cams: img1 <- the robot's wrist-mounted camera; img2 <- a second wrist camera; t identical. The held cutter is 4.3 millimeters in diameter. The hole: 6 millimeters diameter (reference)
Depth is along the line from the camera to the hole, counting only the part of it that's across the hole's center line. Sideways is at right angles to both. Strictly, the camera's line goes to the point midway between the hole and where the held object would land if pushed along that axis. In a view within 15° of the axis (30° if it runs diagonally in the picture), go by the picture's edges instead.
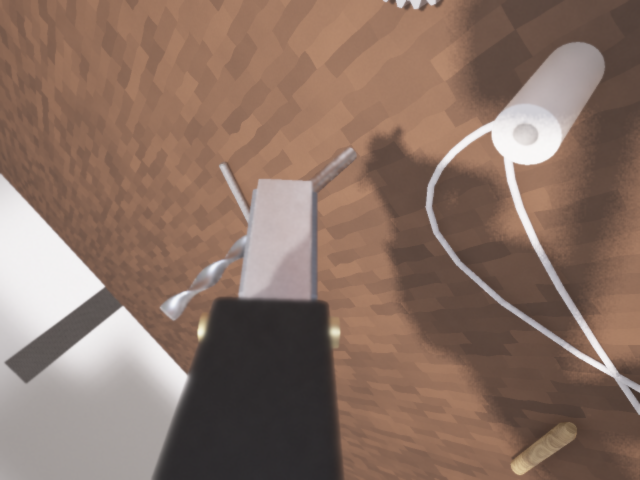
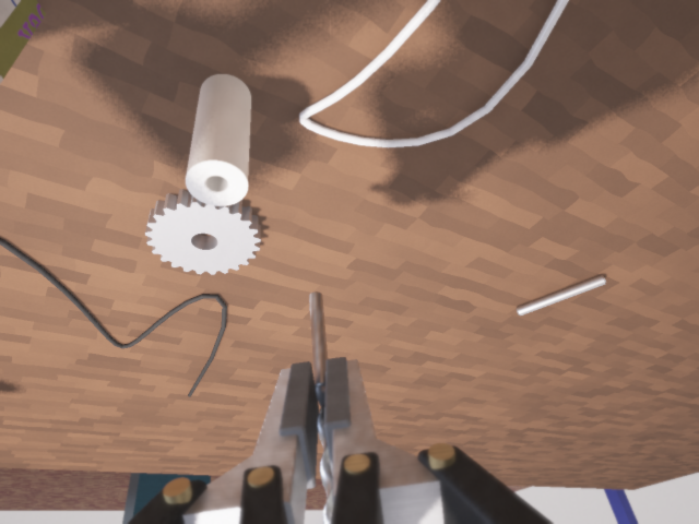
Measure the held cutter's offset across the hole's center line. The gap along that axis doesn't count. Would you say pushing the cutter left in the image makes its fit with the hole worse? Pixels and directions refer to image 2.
No
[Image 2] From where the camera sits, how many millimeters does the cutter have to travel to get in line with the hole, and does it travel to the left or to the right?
28.0 mm, to the left
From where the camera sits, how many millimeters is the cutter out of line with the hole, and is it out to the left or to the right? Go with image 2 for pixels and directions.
28.0 mm, to the right
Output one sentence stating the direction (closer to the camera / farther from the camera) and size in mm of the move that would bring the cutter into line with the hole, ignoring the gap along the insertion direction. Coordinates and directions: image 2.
Move it 34.6 mm closer to the camera.
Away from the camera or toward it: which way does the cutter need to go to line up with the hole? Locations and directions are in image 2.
toward
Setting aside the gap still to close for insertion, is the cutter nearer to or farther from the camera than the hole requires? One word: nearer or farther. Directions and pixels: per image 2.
farther
